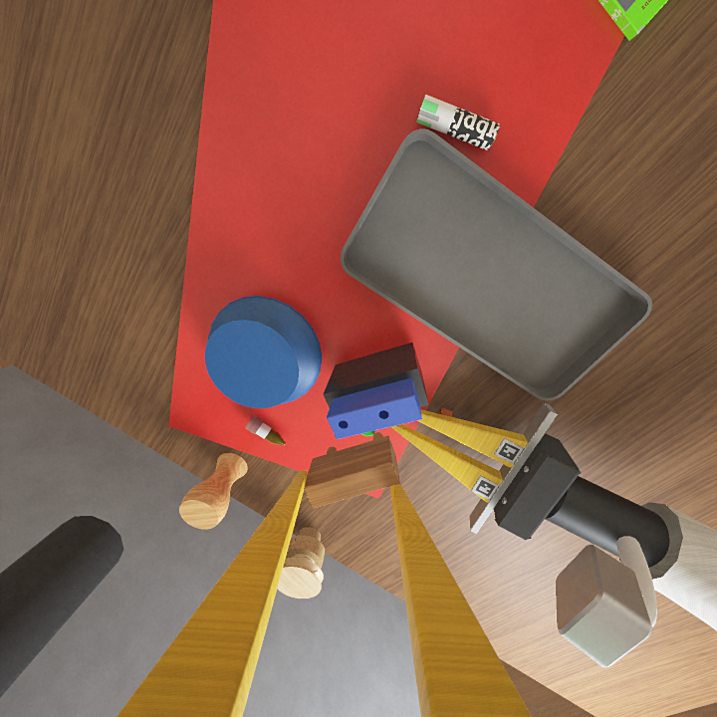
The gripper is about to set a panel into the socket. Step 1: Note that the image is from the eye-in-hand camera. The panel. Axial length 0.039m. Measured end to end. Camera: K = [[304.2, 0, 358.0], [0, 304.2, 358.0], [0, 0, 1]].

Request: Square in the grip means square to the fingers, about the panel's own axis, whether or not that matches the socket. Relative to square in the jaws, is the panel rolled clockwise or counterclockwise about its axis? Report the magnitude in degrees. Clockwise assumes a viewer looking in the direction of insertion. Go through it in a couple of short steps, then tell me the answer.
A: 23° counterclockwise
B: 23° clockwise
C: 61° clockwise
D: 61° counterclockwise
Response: Across its leading end, its midline runs from [327, 451] to [382, 435]
Square in the fingers, that would run from [325, 441] to [384, 445]
So it's rolled about 23° counterclockwise
=> A
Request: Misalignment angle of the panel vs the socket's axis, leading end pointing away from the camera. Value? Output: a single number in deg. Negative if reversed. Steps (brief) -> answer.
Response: If it were straight, the panel would be seen about 39° from end-on
It's seen about 30° from end-on
Its rear end leans 39 - 30 = 9° toward the camera, so its leading end points away from the camera
=> 9
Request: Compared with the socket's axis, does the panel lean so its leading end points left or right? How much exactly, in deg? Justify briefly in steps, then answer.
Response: Leading end at [355, 443]
30 mm back along its center line: [352, 474]
If it were straight, that would be at [348, 482]
The difference has a component of 2.8 px right
At about 2.01 px/mm, that's 2.8 / 2.01 = 1.4 mm
Its rear end leans asin(1.4 / 30) = 3° that way, so its leading end points left
=> left, 3°
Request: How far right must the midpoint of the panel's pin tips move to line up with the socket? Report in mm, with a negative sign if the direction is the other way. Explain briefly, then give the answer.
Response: Leading end at [355, 443], socket at [363, 419]
Gap along the axis ≈ 25.0 mm
Pushed straight in, it lands at [359, 419]
Its miss has a component of 4.2 px left
Scale that way ≈ 1.5 px/mm
Offset = 4.2 / 1.5 = 2.8 mm
=> 2.8
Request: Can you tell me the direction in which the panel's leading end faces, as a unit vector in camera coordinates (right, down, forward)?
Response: [0.03, -0.25, 0.97]
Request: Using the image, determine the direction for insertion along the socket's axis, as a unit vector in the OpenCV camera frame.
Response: [0.10, -0.39, 0.92]
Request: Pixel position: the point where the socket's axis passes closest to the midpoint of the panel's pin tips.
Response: [359, 444]
